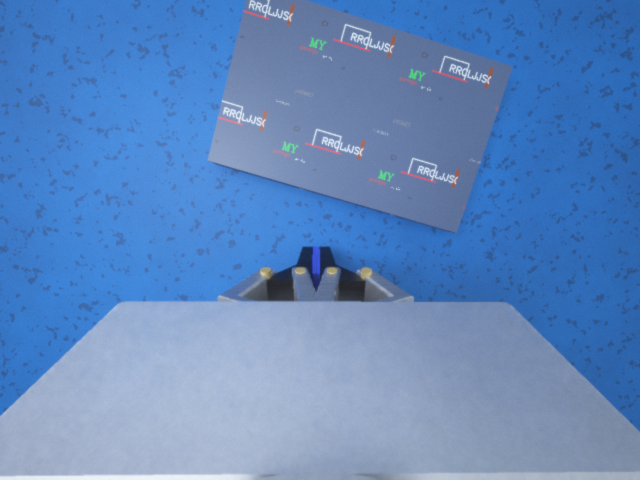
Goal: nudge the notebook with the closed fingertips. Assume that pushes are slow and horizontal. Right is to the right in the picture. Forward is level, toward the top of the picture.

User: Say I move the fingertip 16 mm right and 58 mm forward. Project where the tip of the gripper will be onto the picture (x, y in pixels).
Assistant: [345, 159]

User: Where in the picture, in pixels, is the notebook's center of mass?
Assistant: [356, 117]

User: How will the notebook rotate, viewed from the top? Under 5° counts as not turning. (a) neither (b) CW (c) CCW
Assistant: a

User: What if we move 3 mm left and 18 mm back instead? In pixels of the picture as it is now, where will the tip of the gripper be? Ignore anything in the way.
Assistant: [311, 297]
